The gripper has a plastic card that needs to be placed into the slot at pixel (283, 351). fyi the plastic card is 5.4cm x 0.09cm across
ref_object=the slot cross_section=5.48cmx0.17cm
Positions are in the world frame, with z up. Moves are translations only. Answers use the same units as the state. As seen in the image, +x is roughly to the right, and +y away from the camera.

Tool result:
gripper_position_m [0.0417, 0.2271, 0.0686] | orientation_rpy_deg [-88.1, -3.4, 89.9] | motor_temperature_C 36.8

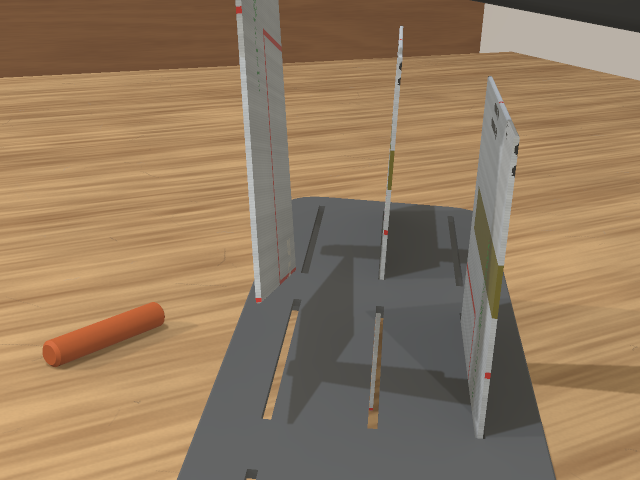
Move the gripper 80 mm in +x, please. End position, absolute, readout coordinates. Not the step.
[0.1217, 0.2271, 0.0686]
